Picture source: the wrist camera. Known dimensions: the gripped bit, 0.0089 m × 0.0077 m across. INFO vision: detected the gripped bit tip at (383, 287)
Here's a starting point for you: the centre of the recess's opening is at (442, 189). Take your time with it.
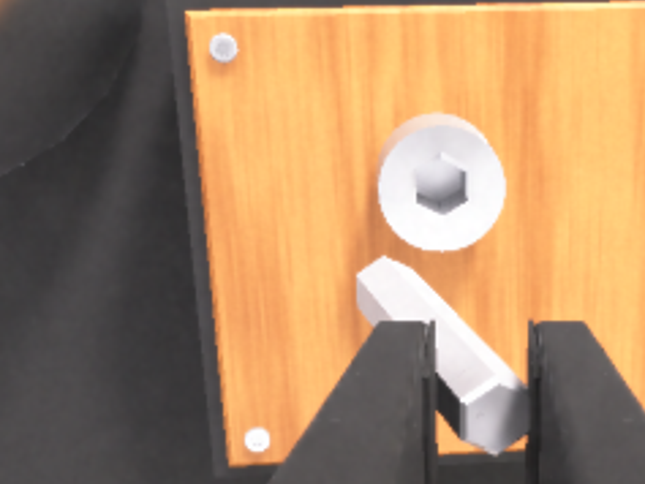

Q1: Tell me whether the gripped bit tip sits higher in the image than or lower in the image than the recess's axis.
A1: Lower
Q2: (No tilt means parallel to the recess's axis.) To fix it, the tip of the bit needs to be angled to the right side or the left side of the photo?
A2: It needs to be angled to the right side.
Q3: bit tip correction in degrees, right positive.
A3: 12
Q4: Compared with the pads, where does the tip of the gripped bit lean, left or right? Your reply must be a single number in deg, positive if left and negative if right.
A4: 18
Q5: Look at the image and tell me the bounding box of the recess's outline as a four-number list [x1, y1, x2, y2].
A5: [415, 161, 468, 216]
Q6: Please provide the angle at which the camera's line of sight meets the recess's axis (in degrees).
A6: 13
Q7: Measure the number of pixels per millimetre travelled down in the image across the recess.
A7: 6.4
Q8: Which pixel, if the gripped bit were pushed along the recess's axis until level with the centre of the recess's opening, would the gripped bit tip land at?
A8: (377, 238)
